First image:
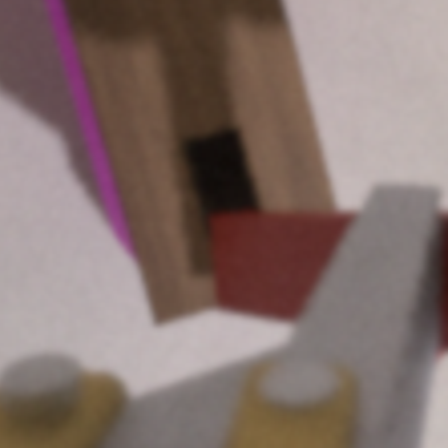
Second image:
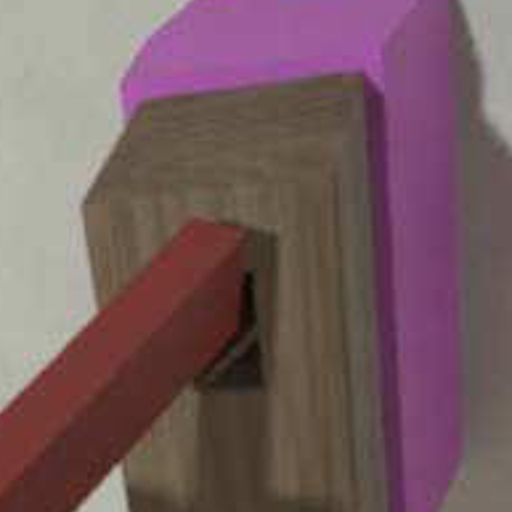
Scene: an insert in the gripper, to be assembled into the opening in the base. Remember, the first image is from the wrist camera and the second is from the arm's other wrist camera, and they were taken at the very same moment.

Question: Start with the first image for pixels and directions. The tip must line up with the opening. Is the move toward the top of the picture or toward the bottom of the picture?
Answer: up
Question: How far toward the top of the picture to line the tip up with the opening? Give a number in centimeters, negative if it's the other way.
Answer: 1.0
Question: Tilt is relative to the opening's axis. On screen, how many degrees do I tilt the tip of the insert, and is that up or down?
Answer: 11°, up
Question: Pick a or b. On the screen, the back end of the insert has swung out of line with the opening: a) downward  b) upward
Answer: b
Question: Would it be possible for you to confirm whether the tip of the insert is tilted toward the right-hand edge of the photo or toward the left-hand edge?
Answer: It is tilted toward the left-hand edge.
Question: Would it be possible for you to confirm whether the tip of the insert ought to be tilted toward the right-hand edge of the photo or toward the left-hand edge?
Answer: It ought to be tilted toward the right-hand edge.
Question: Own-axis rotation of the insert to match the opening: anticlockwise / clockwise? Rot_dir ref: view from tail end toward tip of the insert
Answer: anticlockwise
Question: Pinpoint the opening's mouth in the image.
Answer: [223, 183]
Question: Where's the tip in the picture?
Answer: [236, 260]
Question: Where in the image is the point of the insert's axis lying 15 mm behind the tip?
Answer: [280, 264]
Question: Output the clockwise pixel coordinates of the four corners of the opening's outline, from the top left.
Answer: [179, 142], [239, 126], [265, 224], [207, 240]
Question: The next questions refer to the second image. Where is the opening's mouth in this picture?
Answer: [221, 334]
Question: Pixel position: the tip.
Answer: [215, 274]
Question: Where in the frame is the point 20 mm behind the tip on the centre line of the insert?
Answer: [124, 372]
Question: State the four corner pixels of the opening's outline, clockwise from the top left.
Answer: [179, 279], [251, 273], [263, 388], [193, 393]
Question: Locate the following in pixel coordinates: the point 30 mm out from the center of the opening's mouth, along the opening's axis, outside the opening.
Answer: [181, 459]
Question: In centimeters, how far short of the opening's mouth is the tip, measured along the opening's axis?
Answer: 0.5 cm
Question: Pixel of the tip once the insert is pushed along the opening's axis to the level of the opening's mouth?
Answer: [222, 255]
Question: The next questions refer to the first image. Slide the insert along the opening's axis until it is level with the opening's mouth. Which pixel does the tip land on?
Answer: [233, 250]
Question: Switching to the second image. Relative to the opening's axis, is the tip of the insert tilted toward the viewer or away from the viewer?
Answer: toward
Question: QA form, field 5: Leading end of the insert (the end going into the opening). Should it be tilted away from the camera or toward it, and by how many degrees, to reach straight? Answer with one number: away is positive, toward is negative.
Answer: 14°
